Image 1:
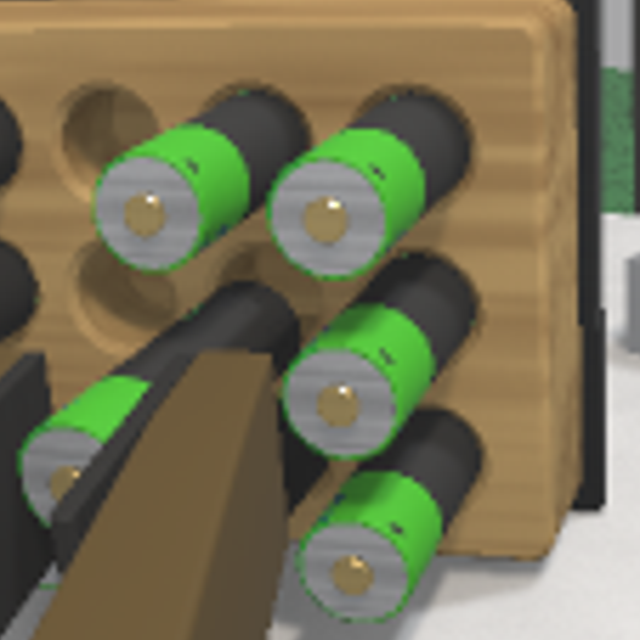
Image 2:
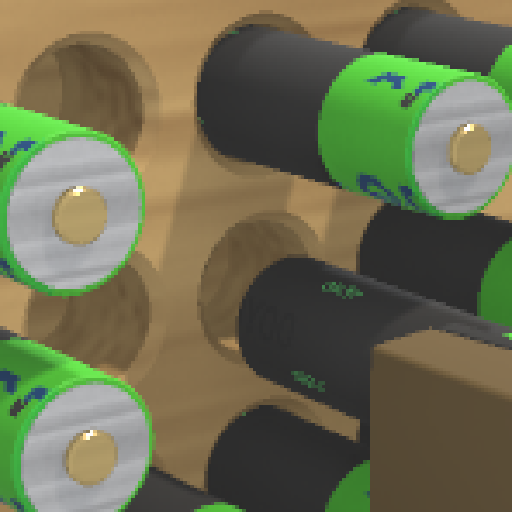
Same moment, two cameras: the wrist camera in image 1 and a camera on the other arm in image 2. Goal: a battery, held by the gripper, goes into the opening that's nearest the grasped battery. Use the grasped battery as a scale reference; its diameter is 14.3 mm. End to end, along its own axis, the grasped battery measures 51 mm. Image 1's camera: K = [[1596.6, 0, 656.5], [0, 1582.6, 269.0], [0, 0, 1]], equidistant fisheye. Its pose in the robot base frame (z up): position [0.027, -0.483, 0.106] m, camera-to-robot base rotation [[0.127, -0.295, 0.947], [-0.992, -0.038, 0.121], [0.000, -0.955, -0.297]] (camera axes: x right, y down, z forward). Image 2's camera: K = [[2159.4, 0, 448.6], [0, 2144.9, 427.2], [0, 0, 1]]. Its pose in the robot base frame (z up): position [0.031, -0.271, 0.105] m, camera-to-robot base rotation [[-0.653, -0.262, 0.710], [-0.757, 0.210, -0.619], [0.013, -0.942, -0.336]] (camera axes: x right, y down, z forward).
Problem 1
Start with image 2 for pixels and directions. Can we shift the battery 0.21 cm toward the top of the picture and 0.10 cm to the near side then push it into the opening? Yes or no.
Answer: Yes. It's already straight, so go ahead.
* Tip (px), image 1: (252, 330)
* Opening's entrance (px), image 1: (263, 303)
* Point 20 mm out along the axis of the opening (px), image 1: (206, 354)
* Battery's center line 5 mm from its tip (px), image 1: (238, 343)
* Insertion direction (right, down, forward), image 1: [0.13, -0.29, 0.95]
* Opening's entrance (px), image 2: (264, 289)
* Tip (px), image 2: (289, 318)
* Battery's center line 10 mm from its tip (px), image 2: (344, 340)
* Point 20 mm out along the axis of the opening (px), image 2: (379, 331)
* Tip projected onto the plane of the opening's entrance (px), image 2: (264, 309)
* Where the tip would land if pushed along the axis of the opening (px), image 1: (264, 319)

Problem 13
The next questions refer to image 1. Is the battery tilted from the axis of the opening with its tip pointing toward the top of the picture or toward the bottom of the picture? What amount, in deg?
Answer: 0.0°
